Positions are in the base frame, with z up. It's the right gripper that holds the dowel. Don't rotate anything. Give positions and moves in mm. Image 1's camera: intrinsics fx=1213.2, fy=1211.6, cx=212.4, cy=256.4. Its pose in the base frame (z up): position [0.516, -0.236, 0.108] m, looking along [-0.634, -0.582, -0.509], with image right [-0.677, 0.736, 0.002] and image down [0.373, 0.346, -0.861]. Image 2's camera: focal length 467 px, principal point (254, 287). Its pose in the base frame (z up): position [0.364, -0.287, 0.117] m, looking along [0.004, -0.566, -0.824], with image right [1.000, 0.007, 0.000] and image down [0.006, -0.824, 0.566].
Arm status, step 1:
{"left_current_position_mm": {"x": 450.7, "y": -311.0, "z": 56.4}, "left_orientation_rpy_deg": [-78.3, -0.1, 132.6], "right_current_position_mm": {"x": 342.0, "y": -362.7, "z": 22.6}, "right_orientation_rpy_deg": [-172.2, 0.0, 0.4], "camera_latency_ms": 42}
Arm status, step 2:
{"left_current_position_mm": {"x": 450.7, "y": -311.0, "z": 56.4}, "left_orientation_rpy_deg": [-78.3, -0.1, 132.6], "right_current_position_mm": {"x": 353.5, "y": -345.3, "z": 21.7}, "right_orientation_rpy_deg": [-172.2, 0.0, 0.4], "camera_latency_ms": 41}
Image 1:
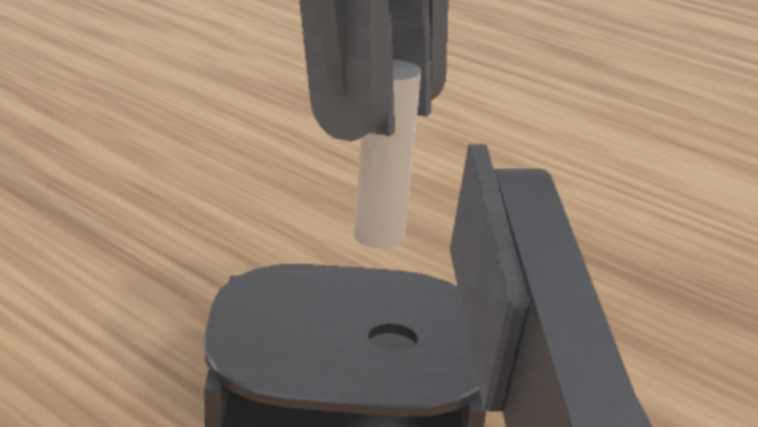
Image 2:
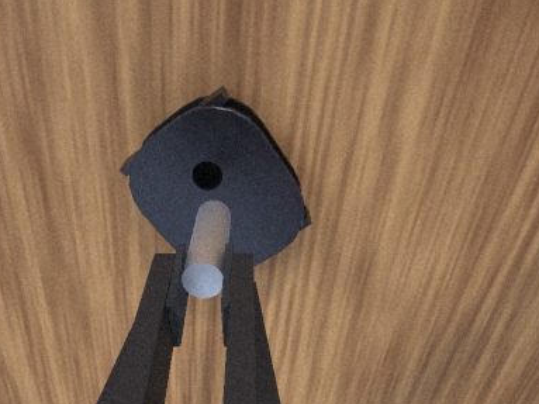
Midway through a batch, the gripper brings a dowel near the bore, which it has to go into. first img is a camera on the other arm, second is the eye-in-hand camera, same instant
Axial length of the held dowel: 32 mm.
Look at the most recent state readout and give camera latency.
41 ms

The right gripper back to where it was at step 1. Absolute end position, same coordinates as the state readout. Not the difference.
{"x": 342.0, "y": -362.7, "z": 22.6}

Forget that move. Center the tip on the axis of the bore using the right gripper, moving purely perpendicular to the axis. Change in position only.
{"x": -3.7, "y": 2.6, "z": 0.0}
